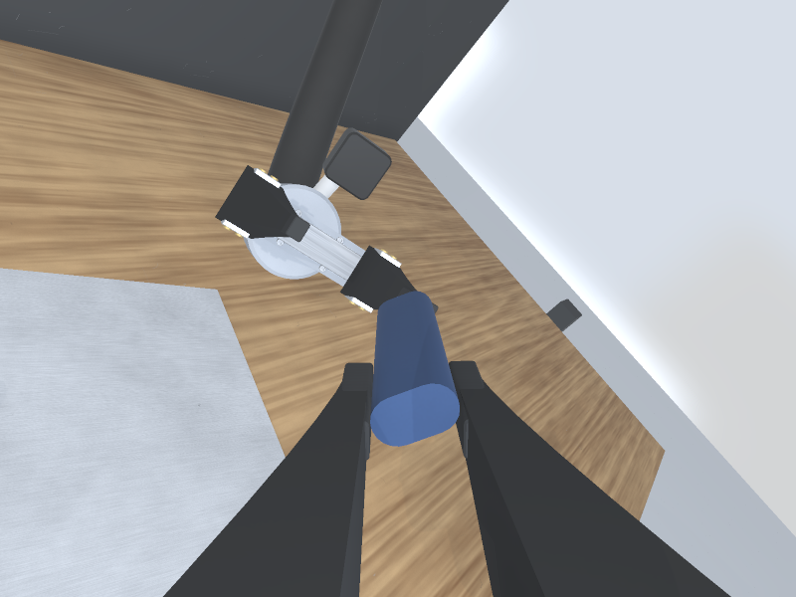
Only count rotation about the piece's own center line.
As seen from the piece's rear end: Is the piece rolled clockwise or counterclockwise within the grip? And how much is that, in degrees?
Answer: counterclockwise, 21 degrees
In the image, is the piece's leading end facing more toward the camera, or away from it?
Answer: away
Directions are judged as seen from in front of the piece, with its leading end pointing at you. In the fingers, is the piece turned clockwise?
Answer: yes
